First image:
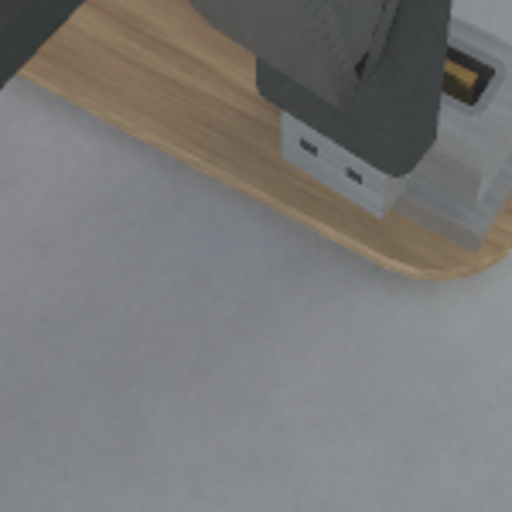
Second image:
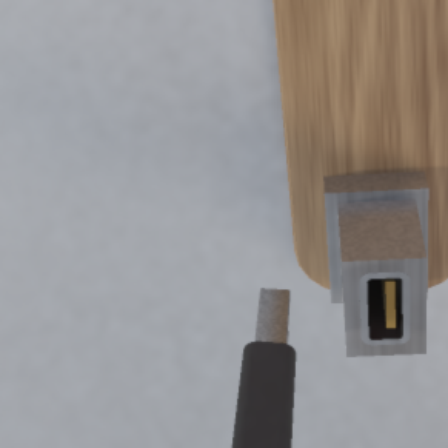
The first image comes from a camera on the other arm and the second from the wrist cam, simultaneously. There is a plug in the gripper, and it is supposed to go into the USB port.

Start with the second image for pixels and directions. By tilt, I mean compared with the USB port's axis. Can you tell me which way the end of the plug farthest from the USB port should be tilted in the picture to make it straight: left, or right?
Right
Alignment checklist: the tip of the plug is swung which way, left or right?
right
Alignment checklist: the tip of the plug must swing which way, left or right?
left
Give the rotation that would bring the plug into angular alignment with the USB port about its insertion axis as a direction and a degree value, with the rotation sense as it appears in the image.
anticlockwise 6 deg
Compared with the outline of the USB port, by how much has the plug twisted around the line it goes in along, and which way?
Clockwise, 6°.
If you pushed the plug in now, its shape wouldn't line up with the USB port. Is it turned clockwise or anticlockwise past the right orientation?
It's turned clockwise past it.
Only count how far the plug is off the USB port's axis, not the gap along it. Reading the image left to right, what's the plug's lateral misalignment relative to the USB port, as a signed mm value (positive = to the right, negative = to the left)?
-16.7 mm
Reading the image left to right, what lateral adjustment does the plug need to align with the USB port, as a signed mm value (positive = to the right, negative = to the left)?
+16.7 mm
